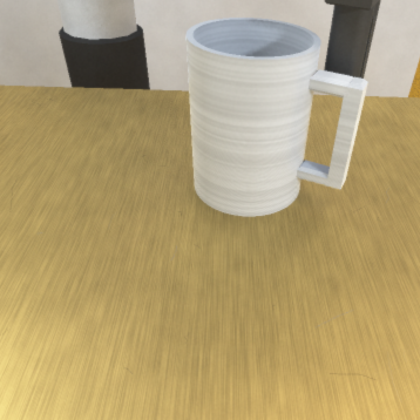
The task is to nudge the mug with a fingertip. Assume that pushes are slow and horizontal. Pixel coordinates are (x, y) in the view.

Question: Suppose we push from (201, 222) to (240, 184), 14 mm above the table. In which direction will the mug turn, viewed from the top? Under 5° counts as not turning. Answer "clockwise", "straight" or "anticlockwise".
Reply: straight
